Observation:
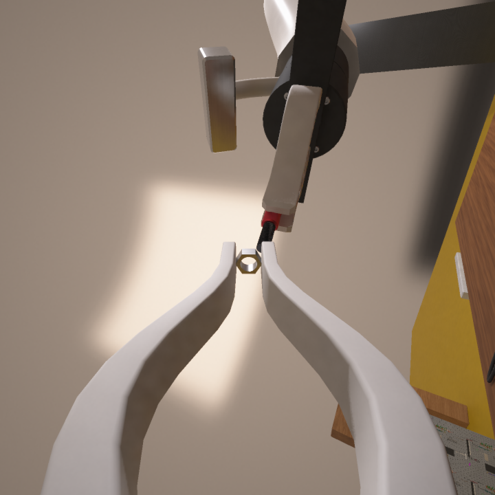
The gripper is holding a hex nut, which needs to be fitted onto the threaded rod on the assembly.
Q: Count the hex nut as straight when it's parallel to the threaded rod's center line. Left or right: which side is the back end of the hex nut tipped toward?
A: Right
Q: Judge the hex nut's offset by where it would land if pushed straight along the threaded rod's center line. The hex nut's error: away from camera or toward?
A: Away from the camera.
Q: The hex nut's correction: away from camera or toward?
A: Toward the camera.
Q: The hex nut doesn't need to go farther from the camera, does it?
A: No, it doesn't.
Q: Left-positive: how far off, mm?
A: 4.6 mm
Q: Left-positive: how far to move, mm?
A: -4.6 mm
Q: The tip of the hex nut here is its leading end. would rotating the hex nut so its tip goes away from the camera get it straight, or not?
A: no
